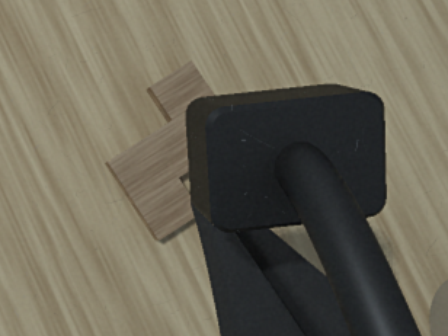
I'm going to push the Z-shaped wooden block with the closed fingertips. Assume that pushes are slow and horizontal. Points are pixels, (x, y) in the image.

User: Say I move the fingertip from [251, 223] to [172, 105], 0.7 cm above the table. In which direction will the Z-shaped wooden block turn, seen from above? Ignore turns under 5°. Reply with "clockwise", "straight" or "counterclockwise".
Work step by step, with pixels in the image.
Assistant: In the image, it goes mostly up.
The center of mass is at [173, 149].
The push's line passes right of the center of mass.
Pushing up, right of the center of mass, turns it counterclockwise.
Answer: counterclockwise
